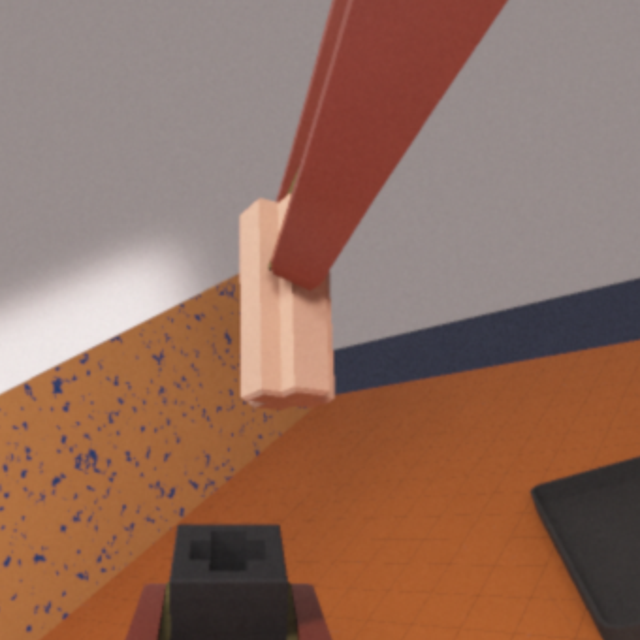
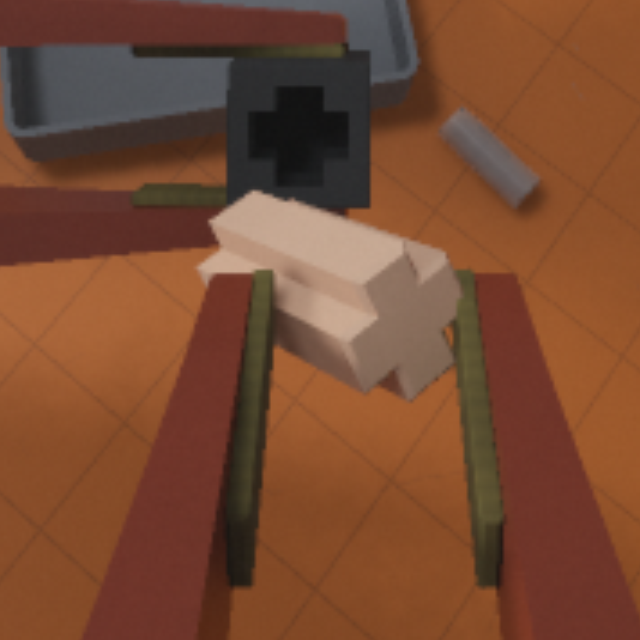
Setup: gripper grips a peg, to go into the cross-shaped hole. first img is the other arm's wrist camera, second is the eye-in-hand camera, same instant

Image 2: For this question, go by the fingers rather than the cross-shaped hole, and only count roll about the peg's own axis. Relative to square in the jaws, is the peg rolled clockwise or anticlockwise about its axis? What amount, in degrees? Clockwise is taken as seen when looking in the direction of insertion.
27.8 degrees anticlockwise

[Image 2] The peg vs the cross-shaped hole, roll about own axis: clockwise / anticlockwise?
anticlockwise

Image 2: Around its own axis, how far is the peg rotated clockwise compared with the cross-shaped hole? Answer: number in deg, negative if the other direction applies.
-27.7

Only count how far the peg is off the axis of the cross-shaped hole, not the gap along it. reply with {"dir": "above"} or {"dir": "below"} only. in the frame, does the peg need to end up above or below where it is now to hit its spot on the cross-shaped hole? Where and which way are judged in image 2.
{"dir": "above"}

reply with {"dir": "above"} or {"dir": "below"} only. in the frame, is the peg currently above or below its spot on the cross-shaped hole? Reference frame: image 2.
{"dir": "below"}

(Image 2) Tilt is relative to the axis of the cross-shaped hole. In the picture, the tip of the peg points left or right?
left

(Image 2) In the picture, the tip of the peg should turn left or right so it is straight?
right
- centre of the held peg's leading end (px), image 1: [288, 401]
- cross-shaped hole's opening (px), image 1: [228, 549]
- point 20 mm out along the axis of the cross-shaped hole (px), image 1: [228, 445]
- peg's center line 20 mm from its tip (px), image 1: [285, 284]
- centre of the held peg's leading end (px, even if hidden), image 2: [253, 255]
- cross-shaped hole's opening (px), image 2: [298, 136]
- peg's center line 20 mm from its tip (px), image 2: [341, 293]
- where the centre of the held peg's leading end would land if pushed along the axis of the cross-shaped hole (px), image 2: [271, 206]
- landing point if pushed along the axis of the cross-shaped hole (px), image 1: [283, 561]
